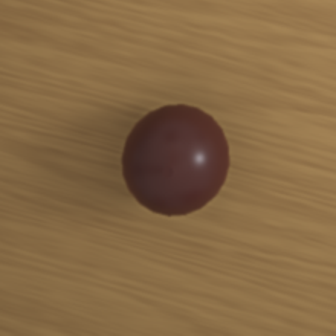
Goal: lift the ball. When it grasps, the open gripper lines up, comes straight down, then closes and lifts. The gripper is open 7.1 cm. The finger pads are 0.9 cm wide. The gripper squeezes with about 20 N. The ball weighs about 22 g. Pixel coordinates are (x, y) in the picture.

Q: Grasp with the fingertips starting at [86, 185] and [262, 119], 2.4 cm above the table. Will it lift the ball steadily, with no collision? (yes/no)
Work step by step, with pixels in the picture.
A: Way in: clear.
The fingers overlap it by 1.7 cm from their tips.
Width at the pads: 3.9 cm
Once gripped, the pads press on it about 10° from head-on.
Weight: about 22 g
Center of mass: [176, 158], 0.3 cm horizontally from the middle of where it's gripped
The pads can hold that.
Answer: yes
